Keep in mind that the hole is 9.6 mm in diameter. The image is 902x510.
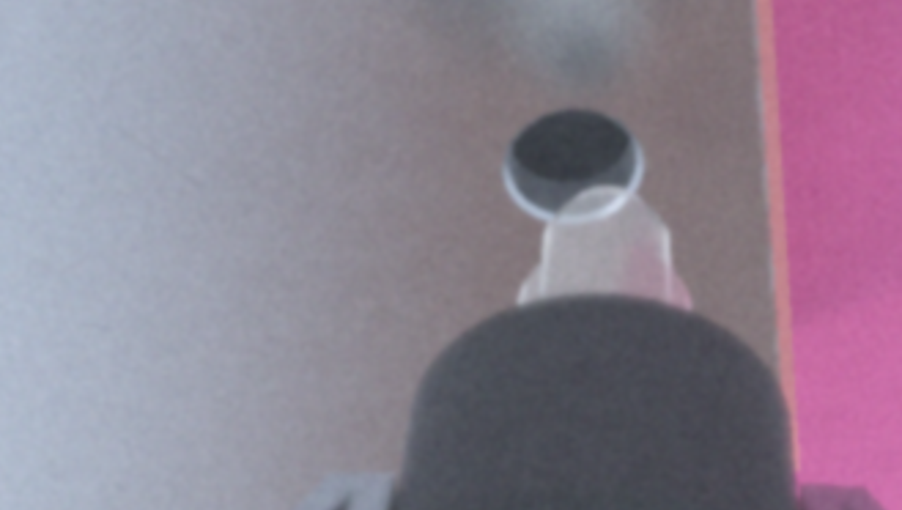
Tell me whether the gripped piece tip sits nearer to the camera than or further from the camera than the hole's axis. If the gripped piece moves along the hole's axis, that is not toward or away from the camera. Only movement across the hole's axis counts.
Nearer

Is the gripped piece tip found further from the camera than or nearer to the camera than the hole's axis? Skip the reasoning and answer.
Nearer

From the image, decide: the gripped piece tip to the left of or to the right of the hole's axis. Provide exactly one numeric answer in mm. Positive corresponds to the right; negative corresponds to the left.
2.0

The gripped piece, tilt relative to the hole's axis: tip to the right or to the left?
Right

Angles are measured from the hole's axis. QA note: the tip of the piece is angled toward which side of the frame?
Right
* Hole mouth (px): (573, 167)
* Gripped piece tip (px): (607, 219)
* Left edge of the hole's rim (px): (509, 174)
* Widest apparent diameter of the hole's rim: 128 px
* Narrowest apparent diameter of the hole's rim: 105 px
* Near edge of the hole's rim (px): (566, 113)
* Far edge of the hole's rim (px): (579, 218)
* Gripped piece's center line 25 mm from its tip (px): (599, 470)

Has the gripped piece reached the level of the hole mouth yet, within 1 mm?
No
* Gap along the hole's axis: 10.5 mm
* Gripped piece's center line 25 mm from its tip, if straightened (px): (640, 468)
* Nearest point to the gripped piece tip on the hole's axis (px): (582, 252)
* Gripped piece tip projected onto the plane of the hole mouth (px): (596, 135)
